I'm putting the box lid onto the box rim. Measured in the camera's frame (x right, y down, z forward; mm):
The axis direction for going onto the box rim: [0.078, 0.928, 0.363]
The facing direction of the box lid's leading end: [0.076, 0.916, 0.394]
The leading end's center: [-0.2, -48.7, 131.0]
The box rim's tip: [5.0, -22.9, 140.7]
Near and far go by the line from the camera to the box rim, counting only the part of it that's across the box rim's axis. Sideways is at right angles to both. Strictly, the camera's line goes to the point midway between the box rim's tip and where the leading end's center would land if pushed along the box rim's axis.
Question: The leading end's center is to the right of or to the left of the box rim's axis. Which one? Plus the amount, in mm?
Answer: left, 3.0 mm

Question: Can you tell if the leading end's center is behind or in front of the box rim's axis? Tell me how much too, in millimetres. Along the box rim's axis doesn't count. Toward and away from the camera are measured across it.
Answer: behind, 0.3 mm

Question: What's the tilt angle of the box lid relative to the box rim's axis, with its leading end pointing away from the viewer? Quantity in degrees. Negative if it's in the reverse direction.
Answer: 2
